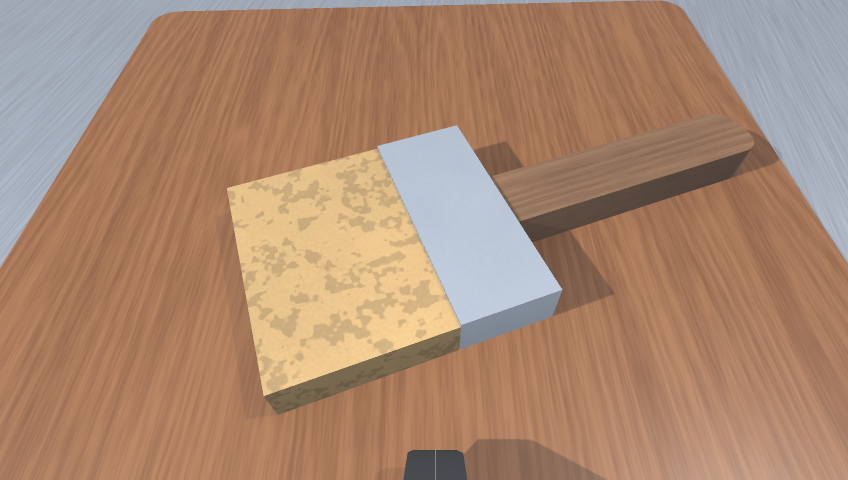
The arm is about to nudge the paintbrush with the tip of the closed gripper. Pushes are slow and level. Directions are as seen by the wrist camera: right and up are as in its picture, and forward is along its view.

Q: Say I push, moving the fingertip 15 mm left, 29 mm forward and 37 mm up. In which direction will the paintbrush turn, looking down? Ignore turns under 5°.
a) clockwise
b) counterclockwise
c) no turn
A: a

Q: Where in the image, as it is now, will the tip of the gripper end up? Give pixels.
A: (372, 267)

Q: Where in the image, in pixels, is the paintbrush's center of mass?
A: (462, 223)

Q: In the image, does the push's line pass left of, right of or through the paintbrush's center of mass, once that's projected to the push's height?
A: Left of it
